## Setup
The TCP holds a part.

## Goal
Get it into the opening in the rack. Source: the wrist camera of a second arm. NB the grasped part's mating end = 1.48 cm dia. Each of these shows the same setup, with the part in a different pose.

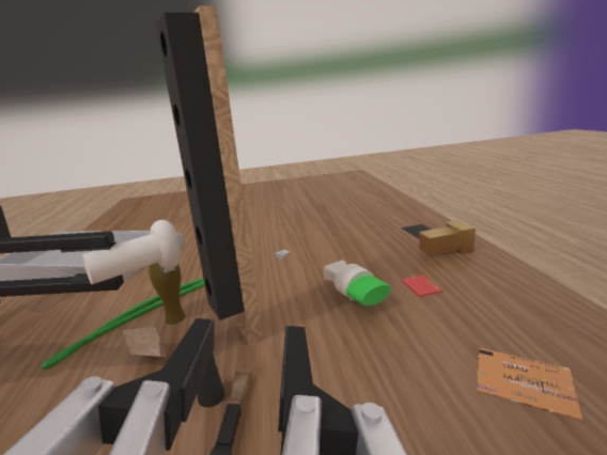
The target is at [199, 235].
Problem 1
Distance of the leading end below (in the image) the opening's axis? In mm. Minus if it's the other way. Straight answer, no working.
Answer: -0.6
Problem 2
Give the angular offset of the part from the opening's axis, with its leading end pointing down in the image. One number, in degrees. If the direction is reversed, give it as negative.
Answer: -2.9
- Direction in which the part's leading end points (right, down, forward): [0.80, -0.26, 0.54]

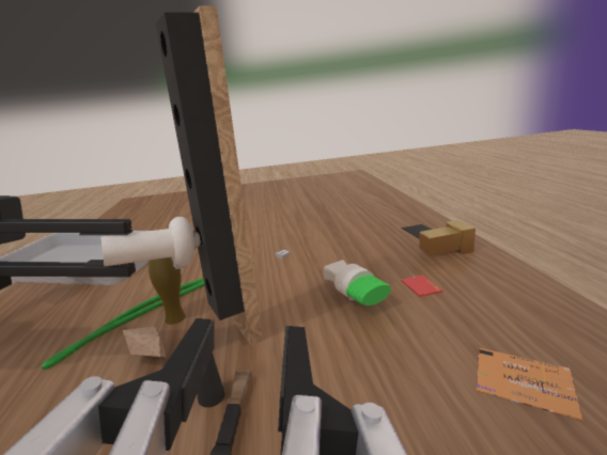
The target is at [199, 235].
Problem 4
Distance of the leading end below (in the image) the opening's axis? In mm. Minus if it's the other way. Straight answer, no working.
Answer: 2.5
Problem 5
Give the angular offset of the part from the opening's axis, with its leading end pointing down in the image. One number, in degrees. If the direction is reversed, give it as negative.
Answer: 7.7
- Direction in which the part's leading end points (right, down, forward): [0.90, -0.10, 0.43]

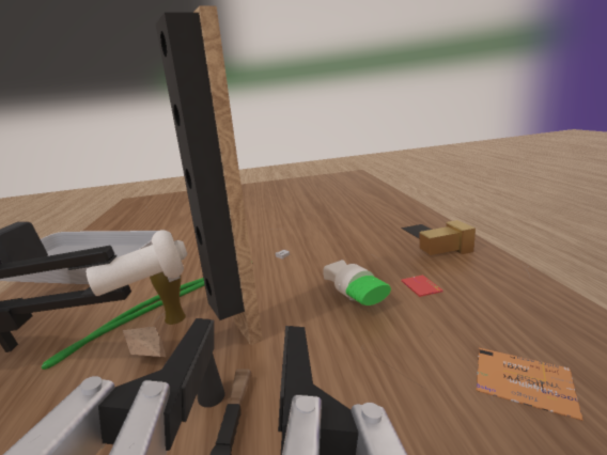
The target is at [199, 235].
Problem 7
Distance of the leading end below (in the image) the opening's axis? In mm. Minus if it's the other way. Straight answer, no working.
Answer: 6.1
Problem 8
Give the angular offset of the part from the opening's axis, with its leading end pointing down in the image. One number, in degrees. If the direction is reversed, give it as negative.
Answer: -5.3
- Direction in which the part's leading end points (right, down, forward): [0.90, -0.34, 0.27]

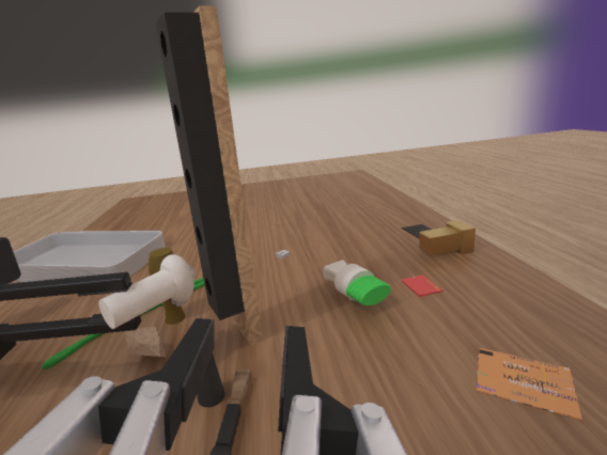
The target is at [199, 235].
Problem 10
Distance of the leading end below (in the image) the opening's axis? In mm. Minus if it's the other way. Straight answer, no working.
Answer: 24.3
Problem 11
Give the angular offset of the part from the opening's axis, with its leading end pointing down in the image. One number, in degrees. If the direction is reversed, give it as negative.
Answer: -8.6
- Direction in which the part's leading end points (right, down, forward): [0.66, -0.31, 0.68]

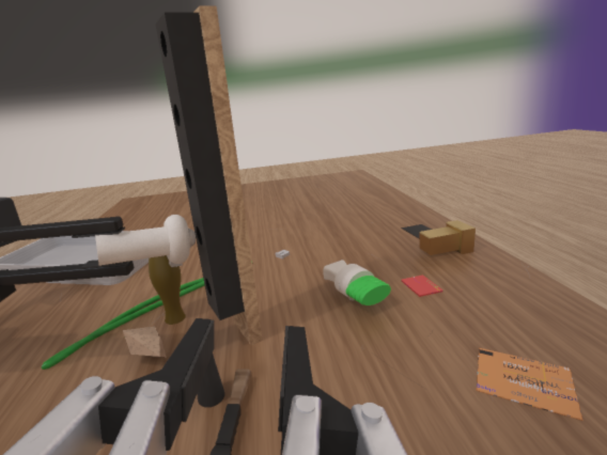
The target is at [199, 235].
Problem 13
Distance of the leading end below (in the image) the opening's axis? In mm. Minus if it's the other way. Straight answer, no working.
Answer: 0.0
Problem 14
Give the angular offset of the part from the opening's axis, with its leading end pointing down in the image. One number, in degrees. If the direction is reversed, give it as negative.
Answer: 6.8
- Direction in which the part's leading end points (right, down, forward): [0.89, -0.11, 0.44]

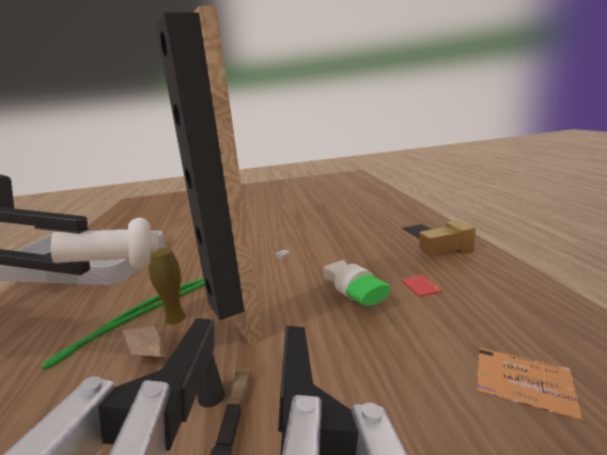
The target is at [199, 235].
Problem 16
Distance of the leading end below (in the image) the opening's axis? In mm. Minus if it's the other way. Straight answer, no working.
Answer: -2.6
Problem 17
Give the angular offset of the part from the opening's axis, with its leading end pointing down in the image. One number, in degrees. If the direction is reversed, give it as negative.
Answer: 12.6
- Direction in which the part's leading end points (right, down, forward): [0.94, -0.02, 0.35]

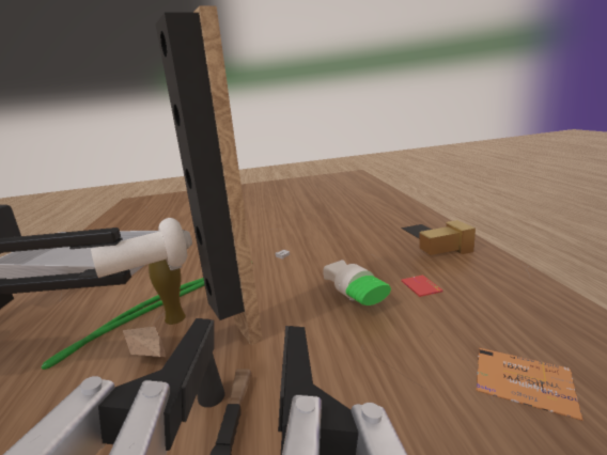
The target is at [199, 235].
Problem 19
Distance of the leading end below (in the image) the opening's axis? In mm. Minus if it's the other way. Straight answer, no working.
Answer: 0.0
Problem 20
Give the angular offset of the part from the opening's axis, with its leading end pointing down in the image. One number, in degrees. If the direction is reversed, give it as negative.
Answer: 0.0
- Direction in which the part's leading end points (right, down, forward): [0.89, -0.23, 0.40]

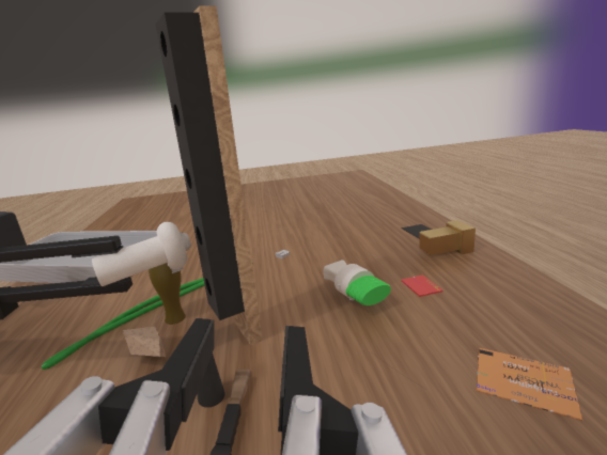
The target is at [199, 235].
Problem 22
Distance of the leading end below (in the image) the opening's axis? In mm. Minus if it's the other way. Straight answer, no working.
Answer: 1.0
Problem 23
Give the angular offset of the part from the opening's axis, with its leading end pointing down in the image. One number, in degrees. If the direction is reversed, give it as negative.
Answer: -5.0
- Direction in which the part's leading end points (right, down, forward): [0.87, -0.32, 0.37]
